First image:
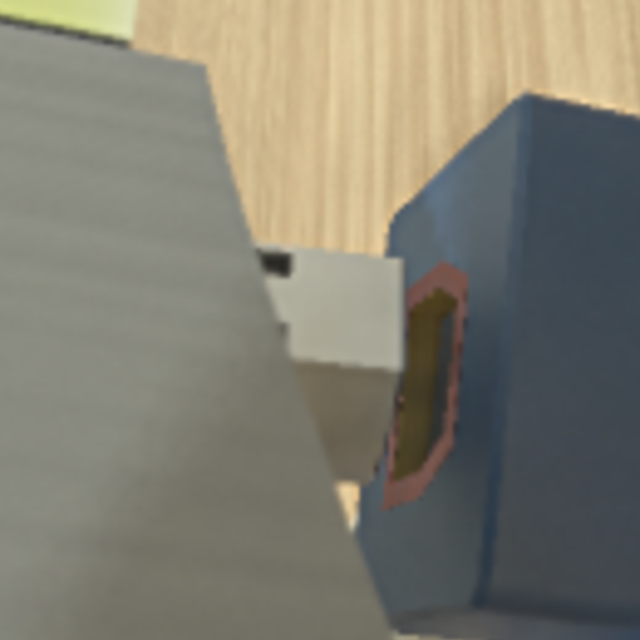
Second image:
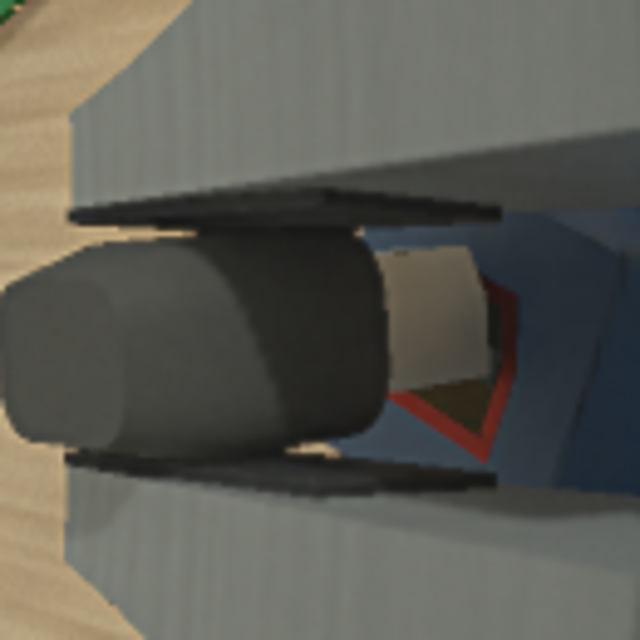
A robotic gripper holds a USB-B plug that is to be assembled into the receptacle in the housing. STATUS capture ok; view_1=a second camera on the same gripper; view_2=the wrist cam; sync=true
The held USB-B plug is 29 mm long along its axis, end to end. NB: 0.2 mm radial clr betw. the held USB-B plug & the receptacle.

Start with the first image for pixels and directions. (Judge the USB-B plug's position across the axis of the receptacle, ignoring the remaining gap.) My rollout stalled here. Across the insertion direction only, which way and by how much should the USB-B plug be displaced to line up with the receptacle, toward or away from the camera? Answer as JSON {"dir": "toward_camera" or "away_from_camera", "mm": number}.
{"dir": "away_from_camera", "mm": 2.4}

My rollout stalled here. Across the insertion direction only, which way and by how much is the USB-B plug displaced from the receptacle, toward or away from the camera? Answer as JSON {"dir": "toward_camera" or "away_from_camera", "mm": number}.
{"dir": "toward_camera", "mm": 2.4}

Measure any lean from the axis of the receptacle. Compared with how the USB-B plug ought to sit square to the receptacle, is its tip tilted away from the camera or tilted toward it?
Toward it

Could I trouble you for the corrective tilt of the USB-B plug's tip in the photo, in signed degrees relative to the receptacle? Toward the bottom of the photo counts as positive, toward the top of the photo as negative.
+3.3°

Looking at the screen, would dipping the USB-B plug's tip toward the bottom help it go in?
Yes

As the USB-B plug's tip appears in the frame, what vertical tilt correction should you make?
Tip tilted down
